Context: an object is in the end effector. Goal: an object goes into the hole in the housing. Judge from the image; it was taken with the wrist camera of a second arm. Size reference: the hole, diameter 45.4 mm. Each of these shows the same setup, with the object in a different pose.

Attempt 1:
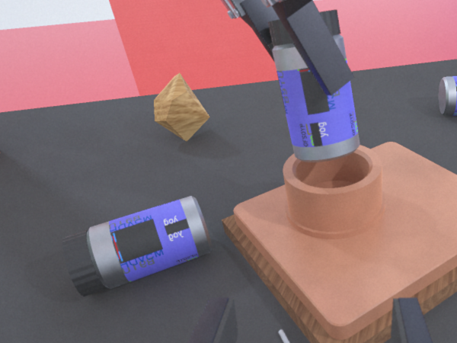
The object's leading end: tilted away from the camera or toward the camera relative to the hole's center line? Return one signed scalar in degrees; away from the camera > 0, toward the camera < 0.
-13
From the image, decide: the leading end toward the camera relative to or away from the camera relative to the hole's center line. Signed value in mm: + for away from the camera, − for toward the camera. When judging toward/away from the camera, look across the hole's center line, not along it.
-6.1
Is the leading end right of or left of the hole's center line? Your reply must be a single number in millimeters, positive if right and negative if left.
-2.2
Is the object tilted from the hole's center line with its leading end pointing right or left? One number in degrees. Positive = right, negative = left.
6
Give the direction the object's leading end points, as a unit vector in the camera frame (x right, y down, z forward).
[0.17, 0.93, 0.34]

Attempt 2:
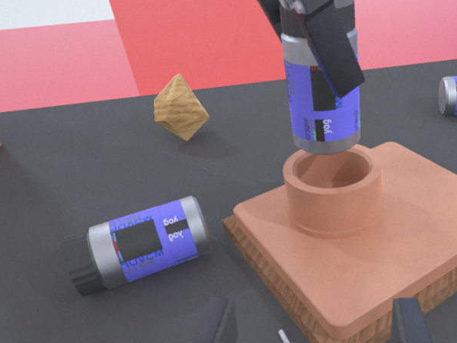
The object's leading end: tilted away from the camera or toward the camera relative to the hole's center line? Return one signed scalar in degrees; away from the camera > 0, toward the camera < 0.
0
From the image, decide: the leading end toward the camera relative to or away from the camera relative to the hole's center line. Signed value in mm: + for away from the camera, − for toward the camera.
-2.4
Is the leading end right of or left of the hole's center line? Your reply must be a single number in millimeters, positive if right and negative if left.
-1.9
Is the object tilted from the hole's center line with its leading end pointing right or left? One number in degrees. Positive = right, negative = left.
0
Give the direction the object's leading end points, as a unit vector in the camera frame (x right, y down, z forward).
[0.05, 0.84, 0.54]

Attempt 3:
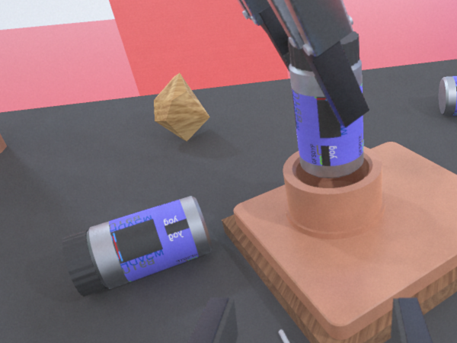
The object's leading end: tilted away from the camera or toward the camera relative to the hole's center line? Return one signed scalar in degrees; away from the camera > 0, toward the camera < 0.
0
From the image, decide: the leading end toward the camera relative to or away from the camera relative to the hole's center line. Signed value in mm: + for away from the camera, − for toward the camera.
0.0
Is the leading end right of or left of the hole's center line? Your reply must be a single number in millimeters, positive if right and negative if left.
0.0
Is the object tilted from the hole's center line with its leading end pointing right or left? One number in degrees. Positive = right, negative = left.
0
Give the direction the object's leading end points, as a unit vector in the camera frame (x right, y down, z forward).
[0.05, 0.84, 0.55]

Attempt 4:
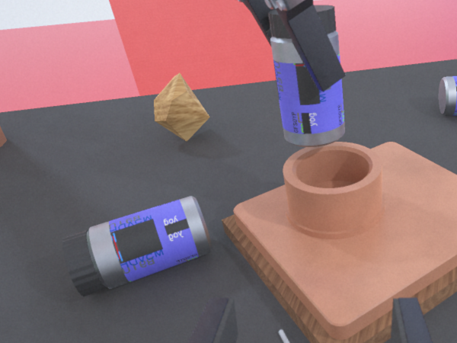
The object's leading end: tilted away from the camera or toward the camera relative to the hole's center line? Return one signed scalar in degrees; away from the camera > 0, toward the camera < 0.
-5
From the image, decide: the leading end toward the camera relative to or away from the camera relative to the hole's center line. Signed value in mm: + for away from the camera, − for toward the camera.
19.0
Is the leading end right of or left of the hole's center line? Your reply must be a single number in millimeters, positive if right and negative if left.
-9.3
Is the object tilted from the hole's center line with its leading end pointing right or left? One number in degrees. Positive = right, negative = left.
1
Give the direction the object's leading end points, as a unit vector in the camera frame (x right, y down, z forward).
[0.07, 0.88, 0.48]

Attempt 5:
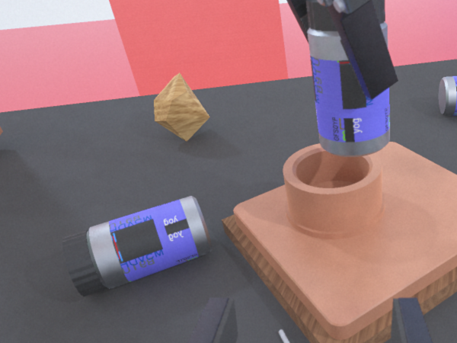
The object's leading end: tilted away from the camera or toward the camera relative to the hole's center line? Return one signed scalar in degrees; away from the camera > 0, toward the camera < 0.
-3
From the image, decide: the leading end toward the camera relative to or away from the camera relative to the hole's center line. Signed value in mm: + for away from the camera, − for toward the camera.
-14.6
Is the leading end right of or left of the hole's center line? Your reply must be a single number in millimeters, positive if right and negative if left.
13.8
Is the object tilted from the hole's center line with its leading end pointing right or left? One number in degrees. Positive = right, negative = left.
2
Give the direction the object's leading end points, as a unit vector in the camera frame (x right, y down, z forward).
[0.08, 0.87, 0.49]

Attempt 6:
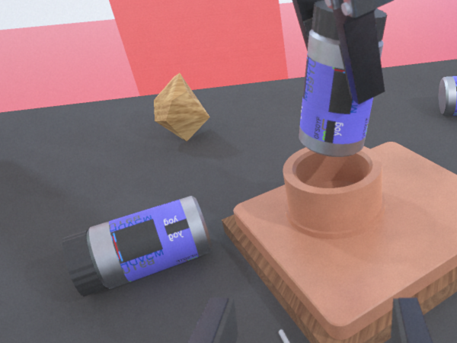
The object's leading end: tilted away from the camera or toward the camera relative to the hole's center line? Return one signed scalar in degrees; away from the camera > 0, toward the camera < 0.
-1
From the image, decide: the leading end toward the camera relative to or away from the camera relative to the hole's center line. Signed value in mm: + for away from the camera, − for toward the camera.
-0.4
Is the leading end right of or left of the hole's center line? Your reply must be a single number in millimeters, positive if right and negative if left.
0.2
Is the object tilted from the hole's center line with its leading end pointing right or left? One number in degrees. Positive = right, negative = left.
-11
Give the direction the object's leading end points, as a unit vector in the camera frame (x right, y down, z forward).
[-0.14, 0.84, 0.52]

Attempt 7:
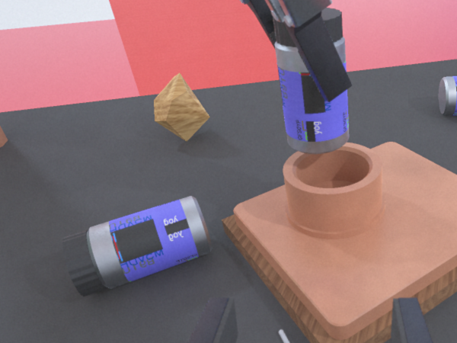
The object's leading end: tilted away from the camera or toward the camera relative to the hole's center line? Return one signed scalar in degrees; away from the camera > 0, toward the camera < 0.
0
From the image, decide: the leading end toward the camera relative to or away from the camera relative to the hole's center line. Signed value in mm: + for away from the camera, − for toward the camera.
14.2
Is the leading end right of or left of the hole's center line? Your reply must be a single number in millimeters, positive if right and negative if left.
-7.3
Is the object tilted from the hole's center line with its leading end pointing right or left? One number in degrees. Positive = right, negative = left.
0
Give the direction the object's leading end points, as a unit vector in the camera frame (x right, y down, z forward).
[0.05, 0.84, 0.55]

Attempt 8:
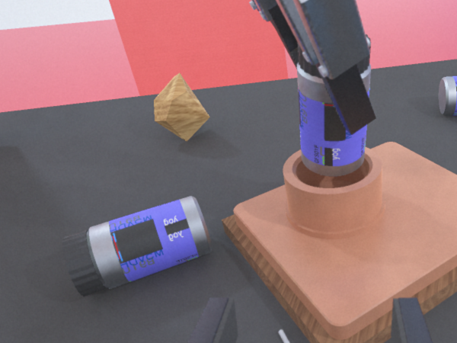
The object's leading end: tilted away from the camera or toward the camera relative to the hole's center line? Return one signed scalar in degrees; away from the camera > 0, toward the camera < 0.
8
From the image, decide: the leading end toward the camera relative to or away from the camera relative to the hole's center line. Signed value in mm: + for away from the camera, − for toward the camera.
3.9
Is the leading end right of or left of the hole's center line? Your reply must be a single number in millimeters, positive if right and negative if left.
0.6
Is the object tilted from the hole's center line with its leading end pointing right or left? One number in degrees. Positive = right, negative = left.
-4
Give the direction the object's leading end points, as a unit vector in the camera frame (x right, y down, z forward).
[-0.02, 0.75, 0.66]
